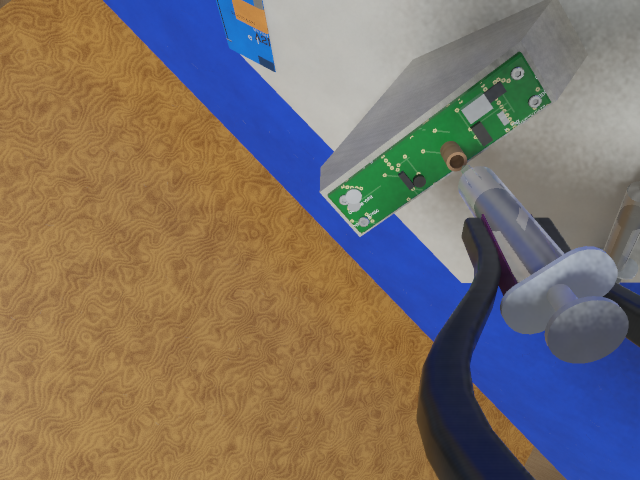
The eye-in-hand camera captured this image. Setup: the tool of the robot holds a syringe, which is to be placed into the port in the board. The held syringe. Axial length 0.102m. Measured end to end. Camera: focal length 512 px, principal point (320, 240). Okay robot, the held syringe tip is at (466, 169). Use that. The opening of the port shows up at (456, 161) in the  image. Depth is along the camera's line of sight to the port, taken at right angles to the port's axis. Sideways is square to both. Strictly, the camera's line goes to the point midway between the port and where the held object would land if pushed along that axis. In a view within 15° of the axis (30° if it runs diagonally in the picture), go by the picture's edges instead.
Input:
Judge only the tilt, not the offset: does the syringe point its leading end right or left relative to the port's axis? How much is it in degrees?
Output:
Left, 2°
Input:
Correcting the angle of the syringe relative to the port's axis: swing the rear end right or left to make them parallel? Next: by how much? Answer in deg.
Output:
Left, 2°
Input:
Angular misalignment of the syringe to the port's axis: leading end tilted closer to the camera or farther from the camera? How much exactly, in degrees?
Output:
Farther, 1°
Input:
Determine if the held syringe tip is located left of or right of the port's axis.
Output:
Right
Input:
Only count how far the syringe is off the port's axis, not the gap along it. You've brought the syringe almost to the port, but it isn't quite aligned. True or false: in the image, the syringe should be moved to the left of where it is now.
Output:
True
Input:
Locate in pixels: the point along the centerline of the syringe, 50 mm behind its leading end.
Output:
(508, 226)
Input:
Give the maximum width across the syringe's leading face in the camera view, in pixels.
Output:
11 px
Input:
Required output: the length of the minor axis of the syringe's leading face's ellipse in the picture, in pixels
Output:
9 px
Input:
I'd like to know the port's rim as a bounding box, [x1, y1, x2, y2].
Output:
[449, 154, 464, 168]
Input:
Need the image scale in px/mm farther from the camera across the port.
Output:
2.2
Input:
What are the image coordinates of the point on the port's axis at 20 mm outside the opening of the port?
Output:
(468, 180)
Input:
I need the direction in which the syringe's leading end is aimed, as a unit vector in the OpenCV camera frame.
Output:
[0.00, -0.46, 0.89]
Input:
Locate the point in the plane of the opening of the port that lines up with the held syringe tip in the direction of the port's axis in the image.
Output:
(459, 158)
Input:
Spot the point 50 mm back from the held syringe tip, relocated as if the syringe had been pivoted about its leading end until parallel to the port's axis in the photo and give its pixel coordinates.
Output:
(505, 231)
